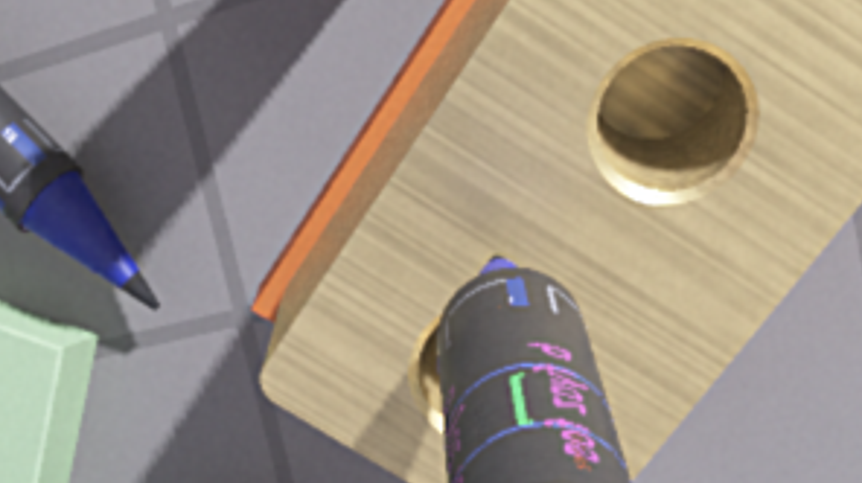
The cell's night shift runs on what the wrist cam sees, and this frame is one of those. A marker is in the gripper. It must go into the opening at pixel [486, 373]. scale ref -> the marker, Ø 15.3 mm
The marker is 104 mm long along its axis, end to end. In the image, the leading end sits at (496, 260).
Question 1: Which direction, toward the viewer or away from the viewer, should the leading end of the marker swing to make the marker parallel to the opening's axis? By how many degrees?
2° toward

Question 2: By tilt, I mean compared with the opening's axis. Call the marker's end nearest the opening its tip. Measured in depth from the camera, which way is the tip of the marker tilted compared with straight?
Away from the camera

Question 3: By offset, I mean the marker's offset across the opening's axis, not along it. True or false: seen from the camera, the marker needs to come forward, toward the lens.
False

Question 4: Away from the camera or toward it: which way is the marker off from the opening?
toward

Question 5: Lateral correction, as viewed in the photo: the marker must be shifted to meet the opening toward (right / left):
Left

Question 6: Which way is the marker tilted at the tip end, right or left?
Left

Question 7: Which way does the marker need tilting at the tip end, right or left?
Right
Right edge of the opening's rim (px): (555, 371)
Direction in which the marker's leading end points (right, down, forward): [0.08, -0.45, 0.89]
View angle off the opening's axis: 23°
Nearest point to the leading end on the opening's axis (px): (486, 381)
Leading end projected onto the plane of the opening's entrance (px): (496, 253)
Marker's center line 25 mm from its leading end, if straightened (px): (498, 341)
